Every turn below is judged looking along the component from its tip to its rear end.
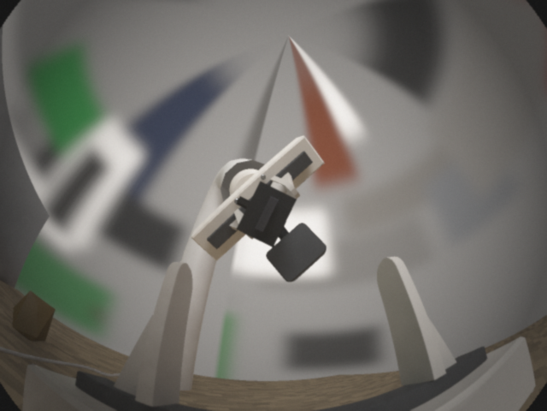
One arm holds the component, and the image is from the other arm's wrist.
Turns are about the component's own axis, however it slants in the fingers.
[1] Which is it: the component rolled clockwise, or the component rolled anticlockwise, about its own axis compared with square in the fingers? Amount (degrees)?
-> 21° anticlockwise
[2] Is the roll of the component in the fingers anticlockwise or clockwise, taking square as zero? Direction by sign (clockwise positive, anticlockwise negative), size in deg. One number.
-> -21
